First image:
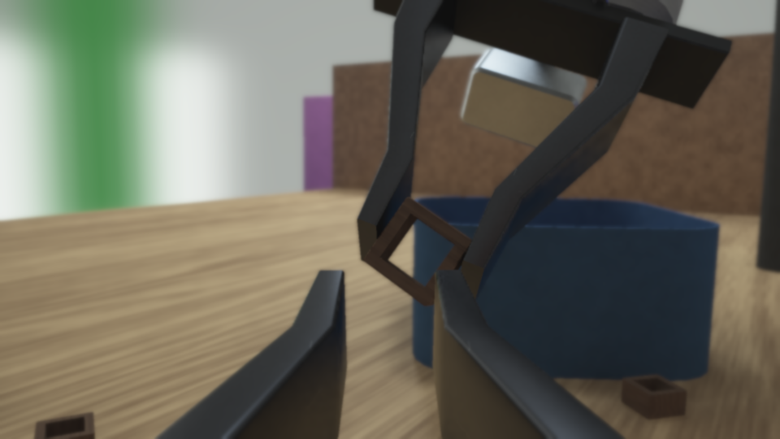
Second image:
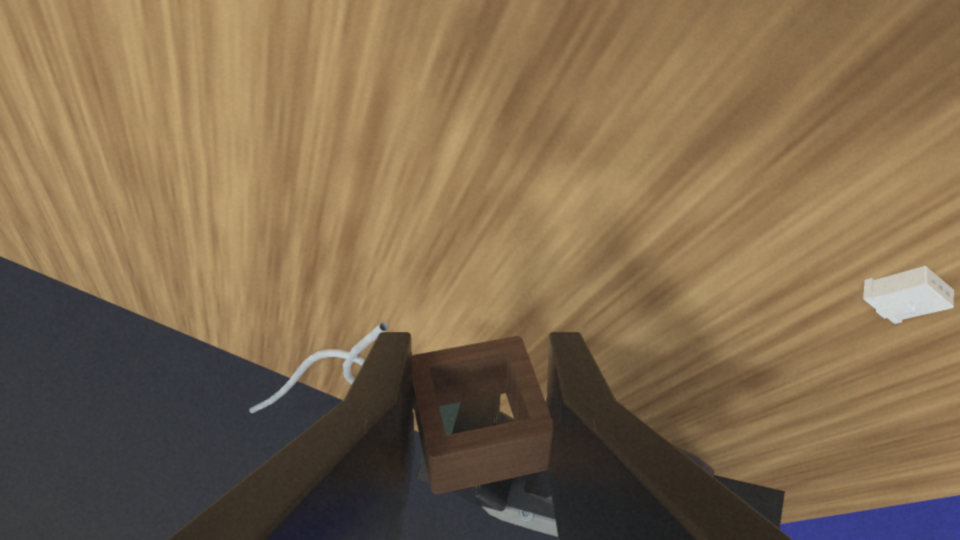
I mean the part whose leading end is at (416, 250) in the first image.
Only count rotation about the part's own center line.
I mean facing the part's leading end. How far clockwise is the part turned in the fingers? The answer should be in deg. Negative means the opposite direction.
14
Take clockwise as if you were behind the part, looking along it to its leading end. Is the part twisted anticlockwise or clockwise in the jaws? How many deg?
Anticlockwise, 14°
